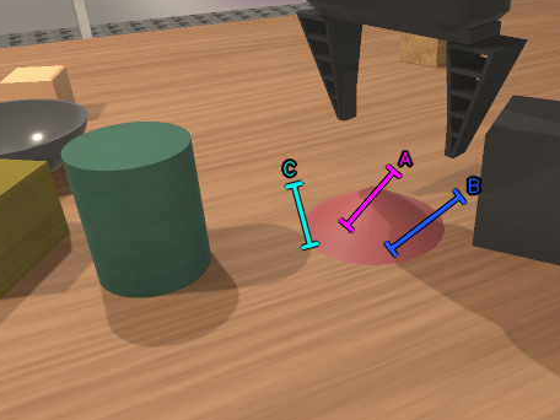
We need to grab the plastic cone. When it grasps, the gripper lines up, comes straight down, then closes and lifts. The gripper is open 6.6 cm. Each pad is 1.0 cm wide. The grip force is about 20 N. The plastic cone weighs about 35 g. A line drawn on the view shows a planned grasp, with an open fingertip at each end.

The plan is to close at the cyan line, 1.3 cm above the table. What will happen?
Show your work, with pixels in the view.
Open fingertips: (294, 184) and (310, 245)
Way in: clear.
Between the pads: nothing. They close 1.0 cm short of it.
Answer: The fingers miss it, and close on air.
